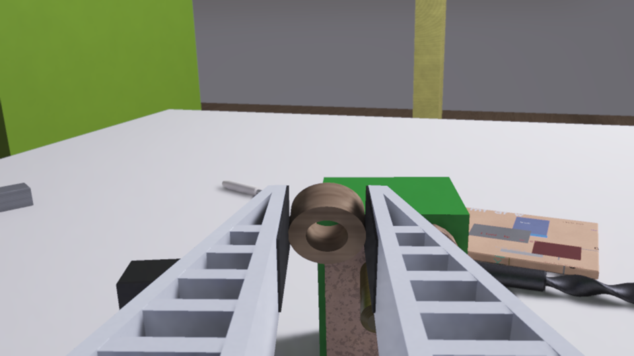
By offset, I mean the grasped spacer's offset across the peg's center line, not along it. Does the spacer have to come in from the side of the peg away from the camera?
No

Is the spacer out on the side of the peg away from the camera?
No

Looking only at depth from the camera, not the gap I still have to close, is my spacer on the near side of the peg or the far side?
It's on the near side.

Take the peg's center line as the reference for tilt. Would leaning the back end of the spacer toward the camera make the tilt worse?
No

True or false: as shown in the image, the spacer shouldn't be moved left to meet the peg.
True

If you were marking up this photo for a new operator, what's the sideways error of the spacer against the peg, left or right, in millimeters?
Left, 13.1 mm

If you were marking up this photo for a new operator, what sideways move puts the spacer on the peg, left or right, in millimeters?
Right, 13.1 mm
